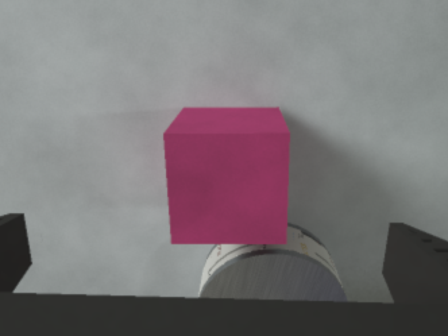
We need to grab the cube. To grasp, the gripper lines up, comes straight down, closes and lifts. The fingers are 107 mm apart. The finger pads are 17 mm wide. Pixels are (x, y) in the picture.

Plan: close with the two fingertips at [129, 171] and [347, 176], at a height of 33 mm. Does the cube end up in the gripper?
Yes
